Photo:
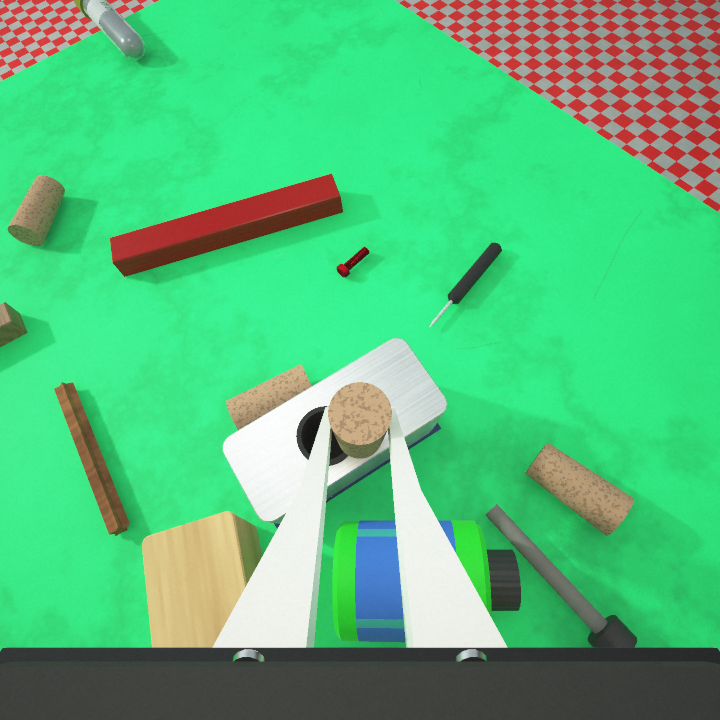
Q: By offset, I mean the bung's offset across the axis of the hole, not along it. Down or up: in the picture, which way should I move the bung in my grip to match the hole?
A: up
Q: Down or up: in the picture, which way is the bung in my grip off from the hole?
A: down
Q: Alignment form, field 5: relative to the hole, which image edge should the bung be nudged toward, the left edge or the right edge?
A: Left edge
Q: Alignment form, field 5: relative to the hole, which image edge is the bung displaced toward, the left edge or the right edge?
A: Right edge
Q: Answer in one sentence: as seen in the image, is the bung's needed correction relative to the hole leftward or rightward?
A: Its needed correction is leftward.
